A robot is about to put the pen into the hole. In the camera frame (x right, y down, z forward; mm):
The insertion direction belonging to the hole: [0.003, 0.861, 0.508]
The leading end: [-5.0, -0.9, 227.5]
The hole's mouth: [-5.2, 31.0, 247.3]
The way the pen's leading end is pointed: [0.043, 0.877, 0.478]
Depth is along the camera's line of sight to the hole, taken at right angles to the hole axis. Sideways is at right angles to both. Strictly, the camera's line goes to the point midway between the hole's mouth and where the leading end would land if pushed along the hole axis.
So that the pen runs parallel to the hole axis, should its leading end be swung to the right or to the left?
left
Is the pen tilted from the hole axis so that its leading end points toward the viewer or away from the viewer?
toward
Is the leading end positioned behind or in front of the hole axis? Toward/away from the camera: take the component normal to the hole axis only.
in front
